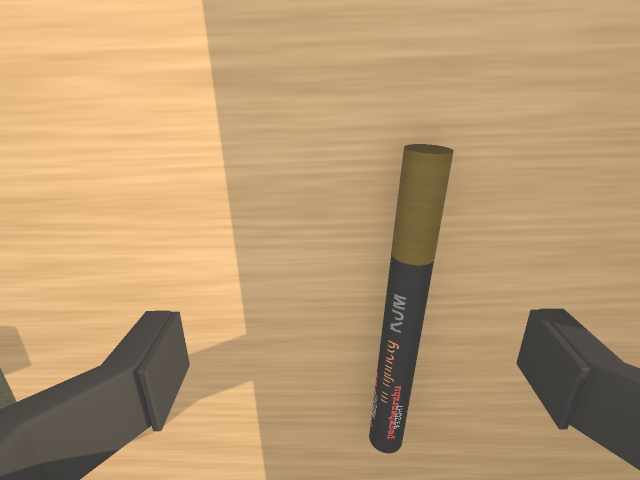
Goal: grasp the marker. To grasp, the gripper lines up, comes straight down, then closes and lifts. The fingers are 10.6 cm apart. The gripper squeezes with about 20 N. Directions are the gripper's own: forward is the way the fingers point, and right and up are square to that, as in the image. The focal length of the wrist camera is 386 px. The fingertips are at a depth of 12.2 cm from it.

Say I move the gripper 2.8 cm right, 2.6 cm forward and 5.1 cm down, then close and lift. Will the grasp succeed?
No

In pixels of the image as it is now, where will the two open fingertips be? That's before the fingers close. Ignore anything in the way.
(286, 392) and (532, 391)

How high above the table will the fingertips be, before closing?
1.5 cm
